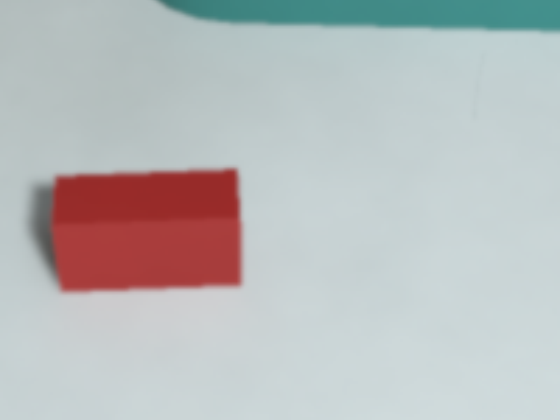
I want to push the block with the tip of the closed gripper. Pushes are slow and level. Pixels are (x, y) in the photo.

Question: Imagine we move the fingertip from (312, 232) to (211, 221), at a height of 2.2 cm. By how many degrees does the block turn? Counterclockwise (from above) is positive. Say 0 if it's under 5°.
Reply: 0
